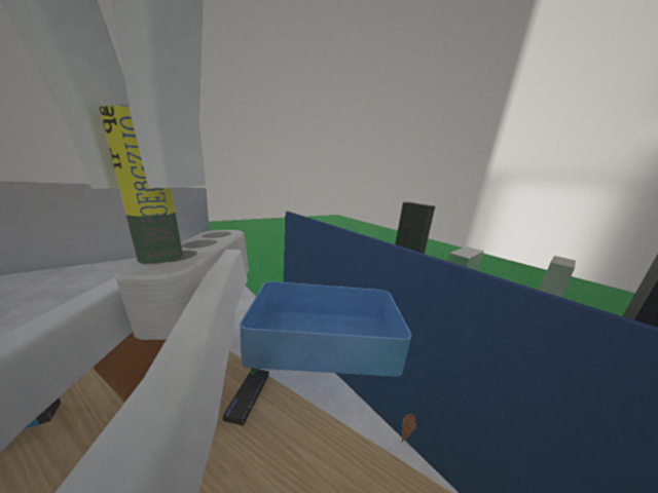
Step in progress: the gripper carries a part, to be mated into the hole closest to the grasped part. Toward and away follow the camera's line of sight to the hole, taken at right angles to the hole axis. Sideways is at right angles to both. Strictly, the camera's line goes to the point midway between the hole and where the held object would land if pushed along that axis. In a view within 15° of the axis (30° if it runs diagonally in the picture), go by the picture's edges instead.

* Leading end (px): [161, 257]
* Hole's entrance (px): [176, 255]
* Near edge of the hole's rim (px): [178, 261]
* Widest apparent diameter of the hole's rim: 45 px
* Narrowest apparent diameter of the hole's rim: 10 px
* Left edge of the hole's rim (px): [153, 259]
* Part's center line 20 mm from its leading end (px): [150, 205]
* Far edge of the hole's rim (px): [174, 251]
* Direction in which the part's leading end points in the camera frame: [-0.04, 0.95, 0.32]
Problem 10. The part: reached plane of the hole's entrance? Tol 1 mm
Yes
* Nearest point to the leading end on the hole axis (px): [176, 254]
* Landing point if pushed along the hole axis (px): [161, 258]
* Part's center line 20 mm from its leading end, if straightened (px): [148, 205]
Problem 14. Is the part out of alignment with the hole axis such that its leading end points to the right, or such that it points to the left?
Left
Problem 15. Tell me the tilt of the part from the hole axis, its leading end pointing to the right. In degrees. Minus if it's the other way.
-2
